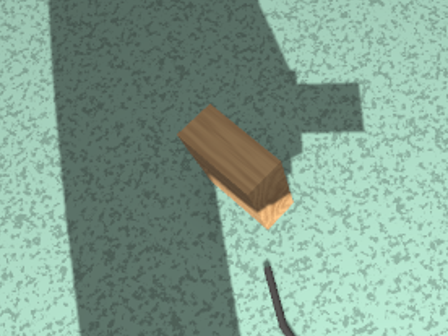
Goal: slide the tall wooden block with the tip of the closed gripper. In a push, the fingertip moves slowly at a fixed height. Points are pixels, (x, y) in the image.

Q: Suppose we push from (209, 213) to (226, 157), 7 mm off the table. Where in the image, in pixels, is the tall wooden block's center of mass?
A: (241, 172)

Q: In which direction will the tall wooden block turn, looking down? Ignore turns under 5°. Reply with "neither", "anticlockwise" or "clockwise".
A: clockwise
